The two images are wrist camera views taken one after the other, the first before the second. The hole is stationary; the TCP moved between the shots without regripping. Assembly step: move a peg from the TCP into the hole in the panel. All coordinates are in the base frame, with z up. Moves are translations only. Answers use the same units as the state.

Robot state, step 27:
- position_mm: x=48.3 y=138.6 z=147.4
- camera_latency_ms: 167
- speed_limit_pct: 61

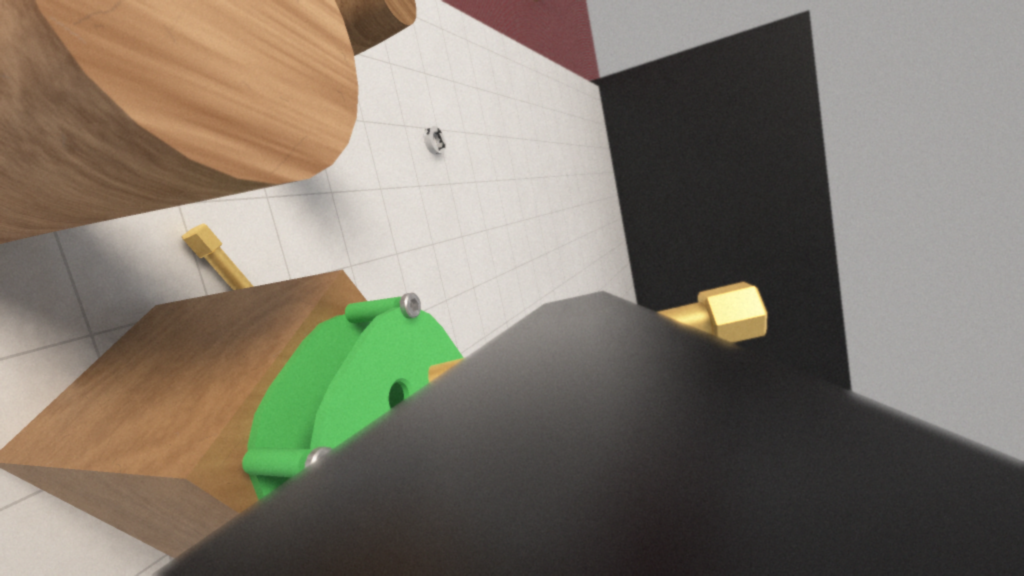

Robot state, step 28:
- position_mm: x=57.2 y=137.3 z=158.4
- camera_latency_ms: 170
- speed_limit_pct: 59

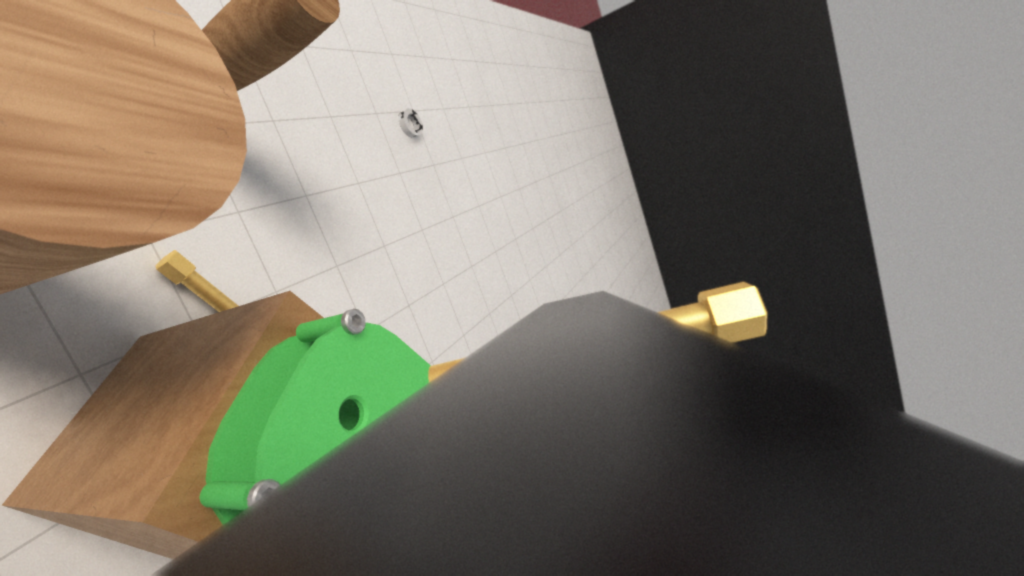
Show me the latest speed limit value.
59%
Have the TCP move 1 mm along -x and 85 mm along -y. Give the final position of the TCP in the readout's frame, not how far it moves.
x=56.2 y=52.3 z=158.4
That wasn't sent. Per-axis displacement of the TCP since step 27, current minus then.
x=8.9 y=-1.3 z=11.0
